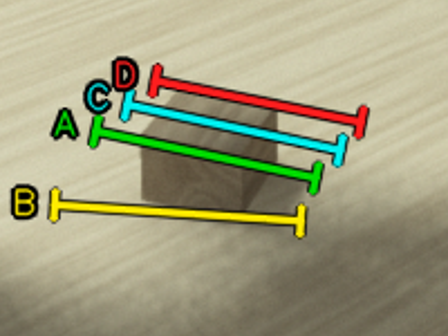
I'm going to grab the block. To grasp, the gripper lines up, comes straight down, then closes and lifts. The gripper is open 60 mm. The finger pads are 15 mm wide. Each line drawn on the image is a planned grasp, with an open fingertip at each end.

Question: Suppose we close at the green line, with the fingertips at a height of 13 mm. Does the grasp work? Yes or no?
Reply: Yes
